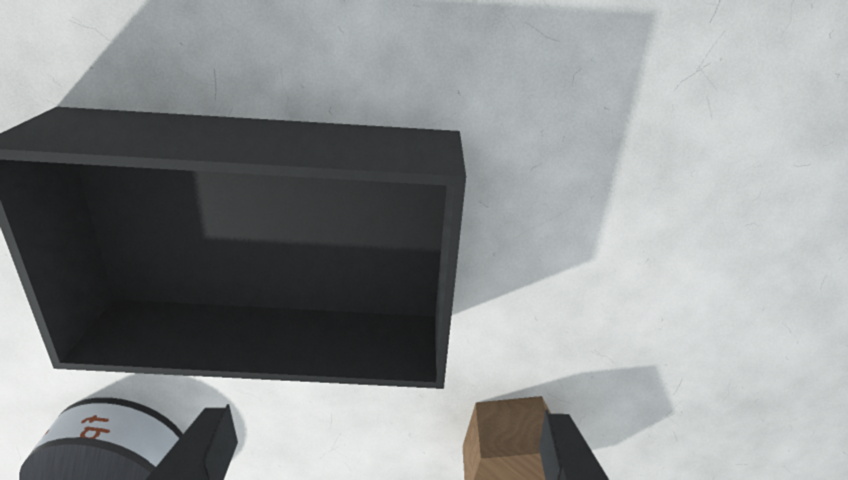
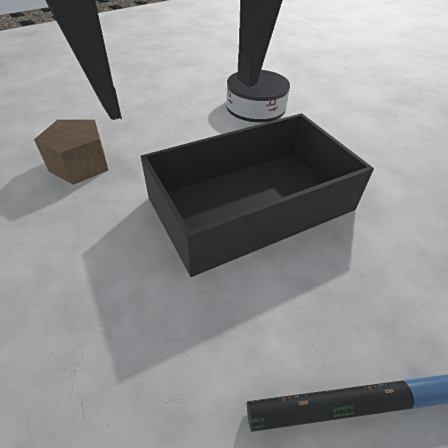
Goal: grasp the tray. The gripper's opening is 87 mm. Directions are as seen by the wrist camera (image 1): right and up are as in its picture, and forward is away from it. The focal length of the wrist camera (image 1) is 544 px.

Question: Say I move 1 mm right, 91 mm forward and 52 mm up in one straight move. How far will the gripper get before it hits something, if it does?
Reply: All the way

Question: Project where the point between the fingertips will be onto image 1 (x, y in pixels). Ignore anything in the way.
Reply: (404, 240)

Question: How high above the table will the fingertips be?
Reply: 25 mm
